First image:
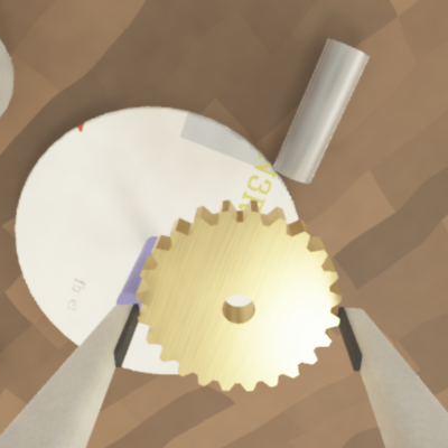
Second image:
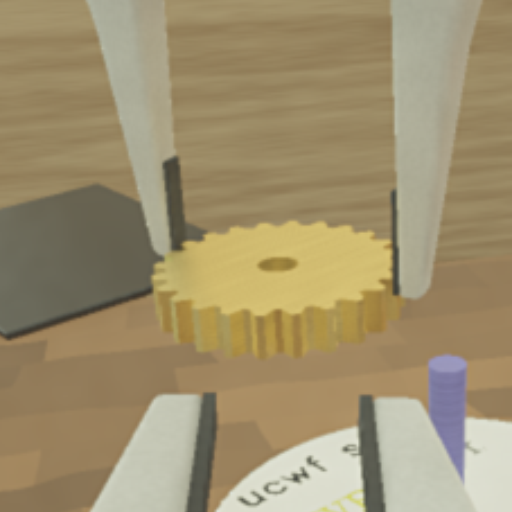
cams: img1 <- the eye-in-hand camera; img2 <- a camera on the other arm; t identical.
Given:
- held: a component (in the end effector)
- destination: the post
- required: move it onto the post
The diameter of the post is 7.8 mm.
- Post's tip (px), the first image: [129, 304]
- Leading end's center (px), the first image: [238, 292]
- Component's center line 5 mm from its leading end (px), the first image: [238, 301]
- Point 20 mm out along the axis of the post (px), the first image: [112, 341]
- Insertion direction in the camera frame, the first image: [0.01, -0.44, 0.90]
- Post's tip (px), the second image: [447, 363]
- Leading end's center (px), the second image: [280, 305]
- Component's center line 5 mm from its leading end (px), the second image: [279, 282]
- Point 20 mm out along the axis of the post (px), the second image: [447, 273]
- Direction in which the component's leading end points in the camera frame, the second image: [0.06, 0.91, 0.42]
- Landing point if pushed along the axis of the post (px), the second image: [283, 356]
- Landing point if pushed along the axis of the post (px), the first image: [239, 273]

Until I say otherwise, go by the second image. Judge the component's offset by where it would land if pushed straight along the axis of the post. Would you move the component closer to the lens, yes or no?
Yes

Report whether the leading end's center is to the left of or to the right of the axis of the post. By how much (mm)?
Left, 33.9 mm

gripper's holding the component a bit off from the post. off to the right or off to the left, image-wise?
to the left

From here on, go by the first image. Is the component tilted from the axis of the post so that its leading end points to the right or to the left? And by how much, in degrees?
0 deg

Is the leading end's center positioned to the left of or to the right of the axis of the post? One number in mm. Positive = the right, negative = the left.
29.0

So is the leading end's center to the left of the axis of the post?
No
